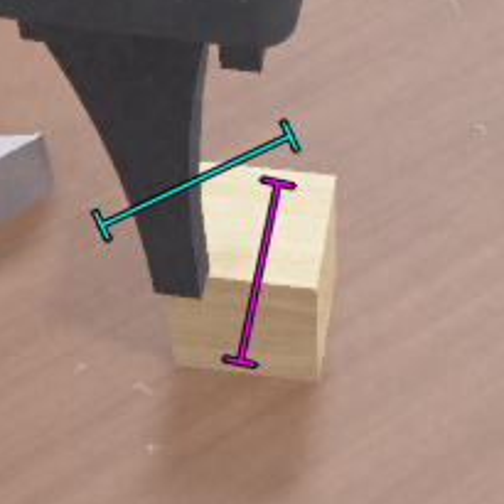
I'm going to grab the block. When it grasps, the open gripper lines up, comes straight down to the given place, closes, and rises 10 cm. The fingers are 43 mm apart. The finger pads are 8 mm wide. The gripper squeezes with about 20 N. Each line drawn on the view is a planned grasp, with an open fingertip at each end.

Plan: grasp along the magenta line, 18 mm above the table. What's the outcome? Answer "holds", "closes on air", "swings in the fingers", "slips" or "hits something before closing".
holds
